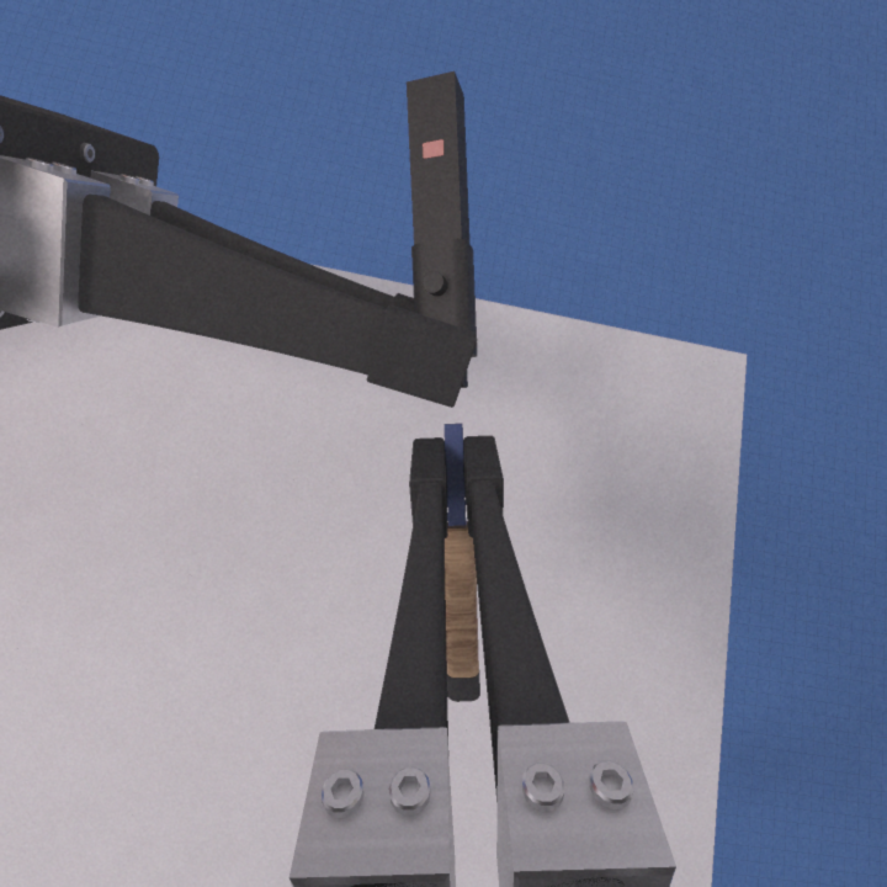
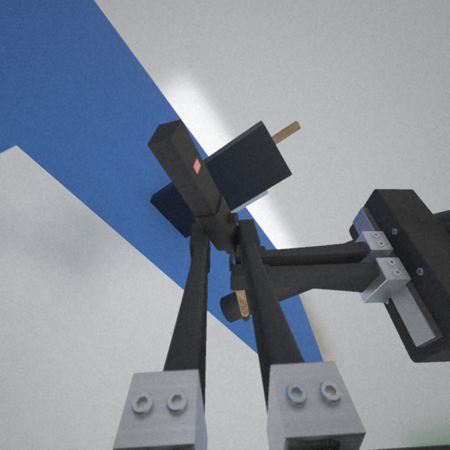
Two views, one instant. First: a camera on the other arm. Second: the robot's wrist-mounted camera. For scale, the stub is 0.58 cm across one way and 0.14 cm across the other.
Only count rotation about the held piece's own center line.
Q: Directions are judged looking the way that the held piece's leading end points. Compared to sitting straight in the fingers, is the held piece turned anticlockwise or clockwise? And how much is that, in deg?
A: 15 deg clockwise

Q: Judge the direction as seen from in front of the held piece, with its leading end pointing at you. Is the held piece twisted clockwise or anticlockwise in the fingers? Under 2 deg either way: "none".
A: anticlockwise

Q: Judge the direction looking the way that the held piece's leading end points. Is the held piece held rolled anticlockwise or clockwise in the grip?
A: clockwise
